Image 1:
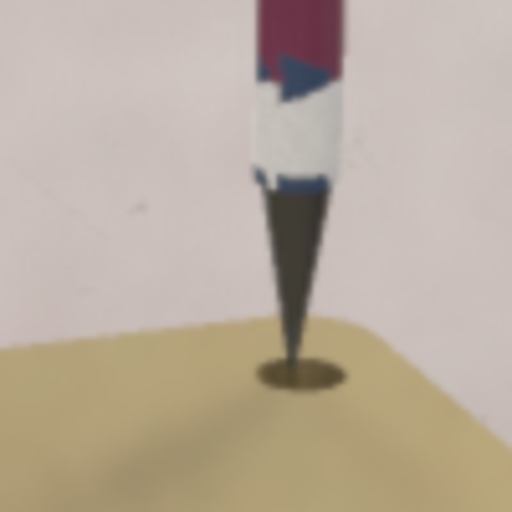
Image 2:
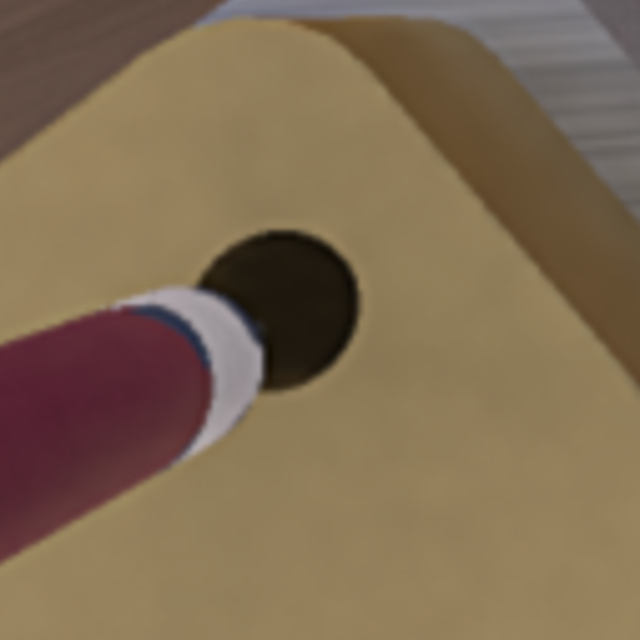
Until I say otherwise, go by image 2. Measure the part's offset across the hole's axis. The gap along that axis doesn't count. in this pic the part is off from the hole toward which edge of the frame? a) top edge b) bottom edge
b
